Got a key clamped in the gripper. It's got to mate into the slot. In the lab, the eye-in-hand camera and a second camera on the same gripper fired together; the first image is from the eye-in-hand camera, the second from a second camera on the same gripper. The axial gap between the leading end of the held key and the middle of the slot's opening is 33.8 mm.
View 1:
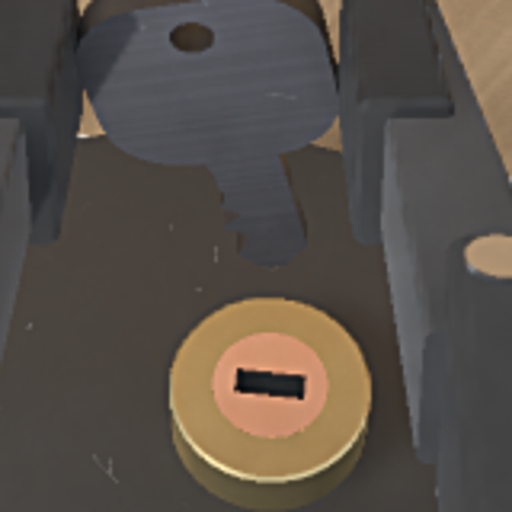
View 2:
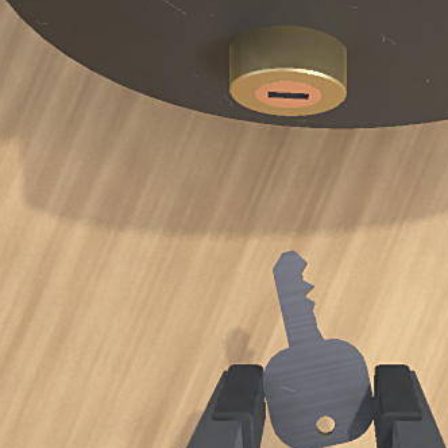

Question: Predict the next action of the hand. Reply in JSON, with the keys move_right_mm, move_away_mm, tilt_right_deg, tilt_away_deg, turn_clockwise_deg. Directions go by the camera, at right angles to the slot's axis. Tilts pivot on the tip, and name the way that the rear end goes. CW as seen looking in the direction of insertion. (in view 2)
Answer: {"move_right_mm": -0.1, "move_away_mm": 2.8, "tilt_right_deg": -12, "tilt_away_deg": 0, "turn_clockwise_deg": 7}
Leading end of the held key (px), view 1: [274, 255]
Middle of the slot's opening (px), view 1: [270, 384]
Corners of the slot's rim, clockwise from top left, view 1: [236, 368], [306, 375], [304, 400], [233, 392]
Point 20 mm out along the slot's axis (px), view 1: [273, 299]
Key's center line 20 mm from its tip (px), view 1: [234, 141]
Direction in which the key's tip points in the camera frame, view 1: [0.21, 0.66, 0.72]
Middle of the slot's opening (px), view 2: [288, 95]
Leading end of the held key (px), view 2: [288, 252]
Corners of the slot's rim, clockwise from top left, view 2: [268, 91], [309, 93], [308, 99], [267, 97]
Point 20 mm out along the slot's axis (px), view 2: [288, 189]
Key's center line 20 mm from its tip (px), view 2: [308, 344]
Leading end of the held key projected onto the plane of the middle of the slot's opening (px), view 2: [288, 90]
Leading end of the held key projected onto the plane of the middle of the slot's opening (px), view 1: [268, 405]
